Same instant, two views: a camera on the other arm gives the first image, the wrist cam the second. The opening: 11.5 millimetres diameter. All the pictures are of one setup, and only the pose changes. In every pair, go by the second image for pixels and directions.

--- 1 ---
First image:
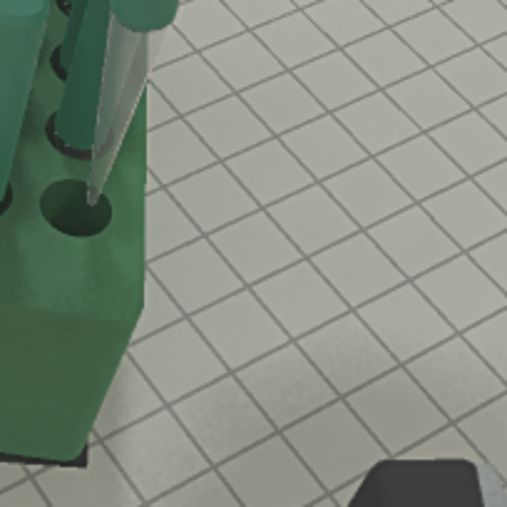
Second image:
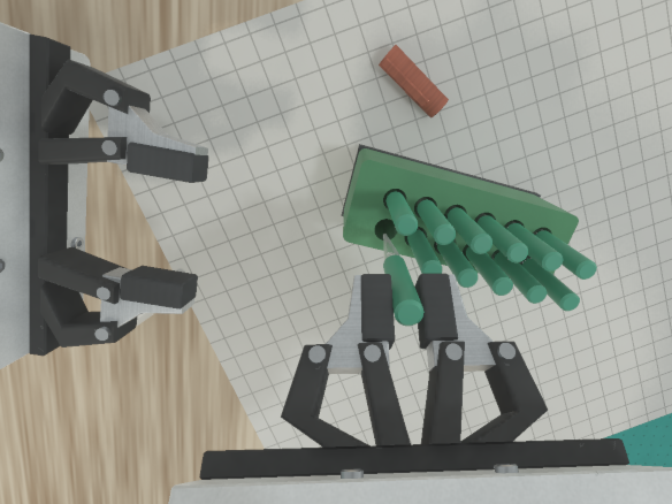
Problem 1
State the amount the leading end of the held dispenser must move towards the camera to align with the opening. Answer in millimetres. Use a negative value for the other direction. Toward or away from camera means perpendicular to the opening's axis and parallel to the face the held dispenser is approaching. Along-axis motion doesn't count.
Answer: +2

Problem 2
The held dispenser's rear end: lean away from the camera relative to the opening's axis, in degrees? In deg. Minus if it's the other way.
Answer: -3

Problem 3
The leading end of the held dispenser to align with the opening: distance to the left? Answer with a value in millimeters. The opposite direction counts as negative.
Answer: -1
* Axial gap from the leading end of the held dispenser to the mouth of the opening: 2 mm

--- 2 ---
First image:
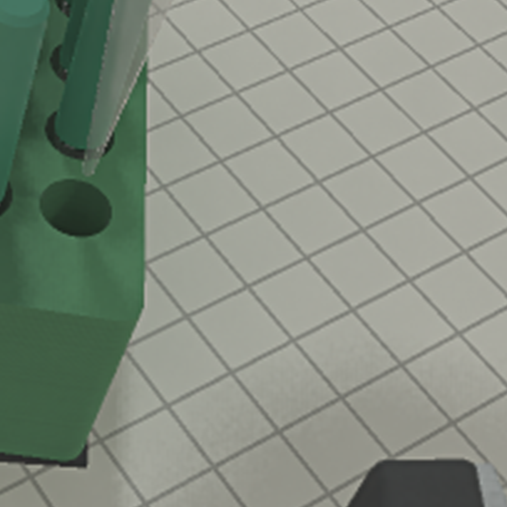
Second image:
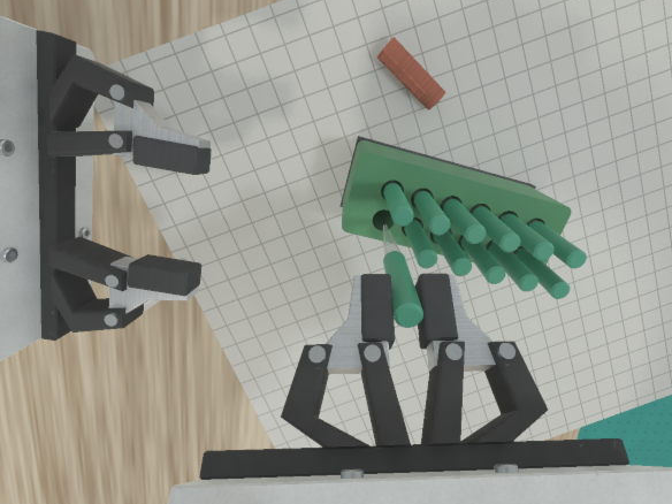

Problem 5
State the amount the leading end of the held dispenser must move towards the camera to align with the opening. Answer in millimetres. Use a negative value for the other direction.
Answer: 0

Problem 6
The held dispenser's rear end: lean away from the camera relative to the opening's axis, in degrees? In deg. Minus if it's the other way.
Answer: 0

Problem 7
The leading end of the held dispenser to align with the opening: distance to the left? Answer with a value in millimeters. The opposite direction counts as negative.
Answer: 0
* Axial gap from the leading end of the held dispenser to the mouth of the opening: 8 mm

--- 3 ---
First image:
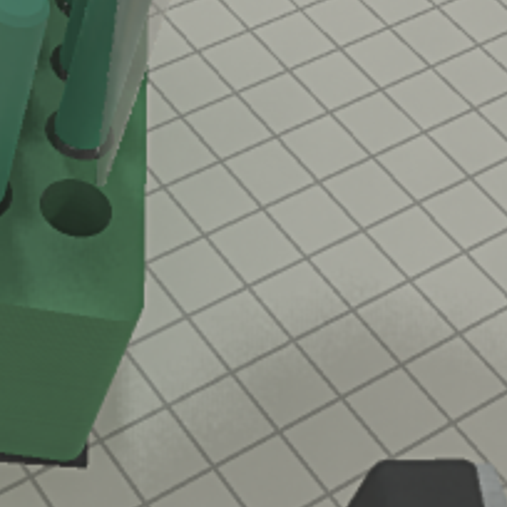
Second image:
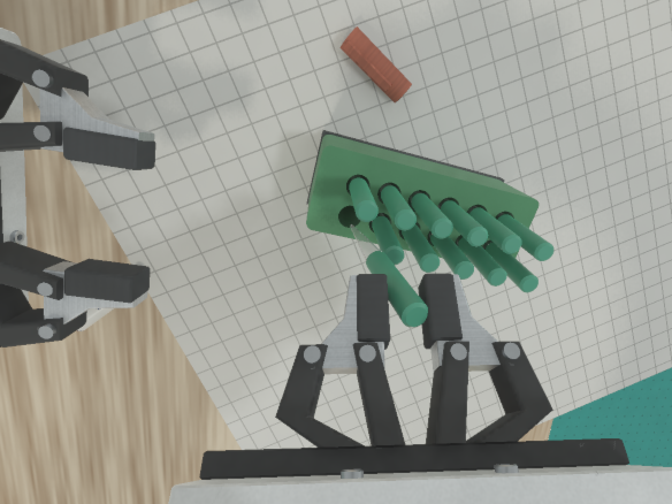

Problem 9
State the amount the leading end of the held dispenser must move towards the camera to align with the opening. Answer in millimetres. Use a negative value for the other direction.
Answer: +3

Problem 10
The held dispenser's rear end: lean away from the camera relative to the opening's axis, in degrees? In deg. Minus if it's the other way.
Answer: +3
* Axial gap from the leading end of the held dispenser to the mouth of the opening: 5 mm

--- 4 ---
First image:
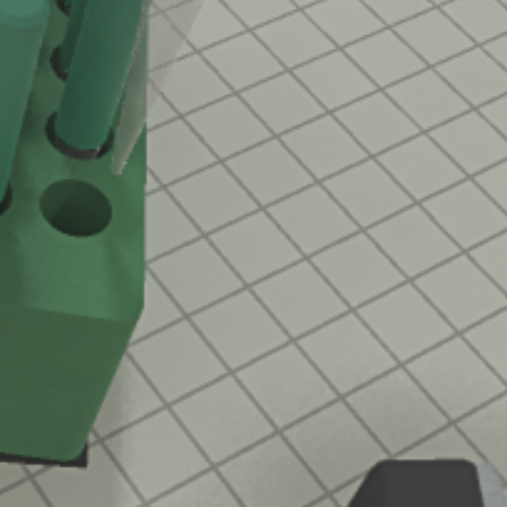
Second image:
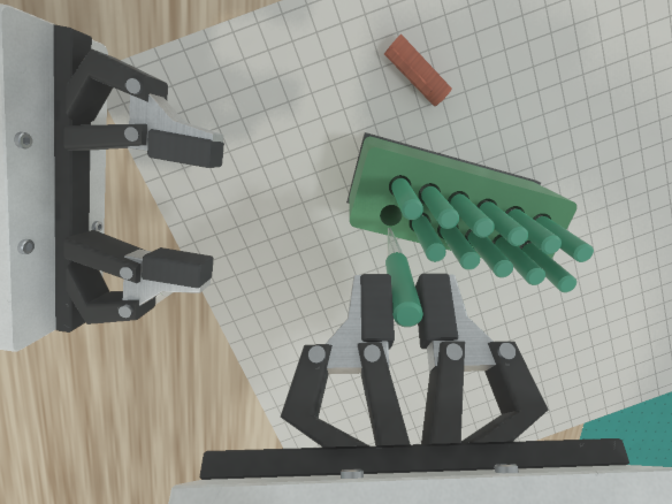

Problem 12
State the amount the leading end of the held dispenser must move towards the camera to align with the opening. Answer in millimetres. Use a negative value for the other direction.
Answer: +3

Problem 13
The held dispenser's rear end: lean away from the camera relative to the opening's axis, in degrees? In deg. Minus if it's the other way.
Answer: -2

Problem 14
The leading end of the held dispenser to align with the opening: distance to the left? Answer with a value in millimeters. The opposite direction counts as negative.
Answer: -3
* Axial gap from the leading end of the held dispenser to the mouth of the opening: 11 mm

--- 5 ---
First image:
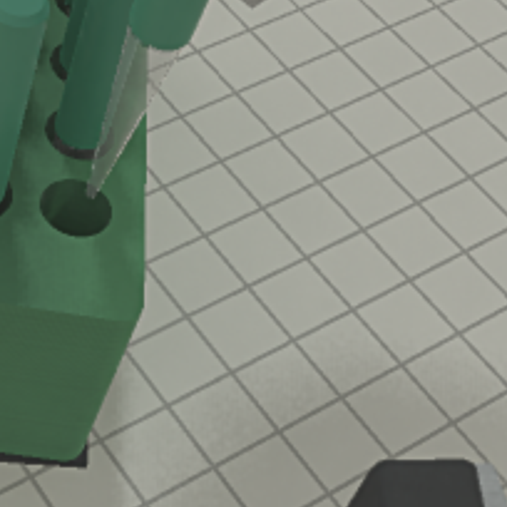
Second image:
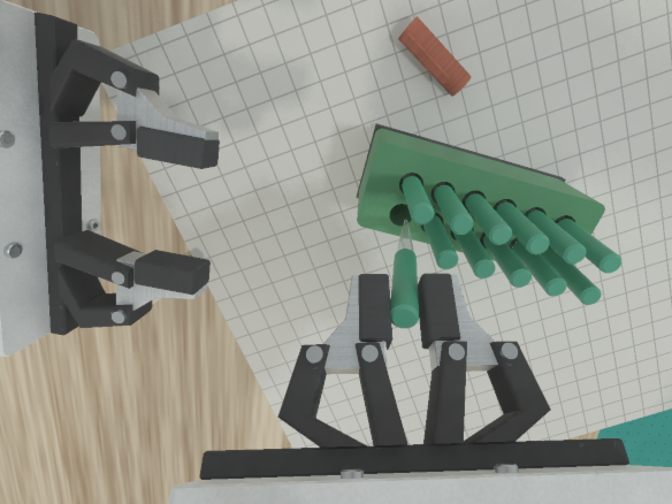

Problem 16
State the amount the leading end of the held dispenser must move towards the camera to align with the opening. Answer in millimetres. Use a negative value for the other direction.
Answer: +3

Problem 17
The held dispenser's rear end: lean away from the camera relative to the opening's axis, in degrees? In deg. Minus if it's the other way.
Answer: -2

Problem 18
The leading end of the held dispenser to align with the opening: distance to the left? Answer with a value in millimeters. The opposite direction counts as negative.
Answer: +2
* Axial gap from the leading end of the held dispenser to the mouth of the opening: 0 mm
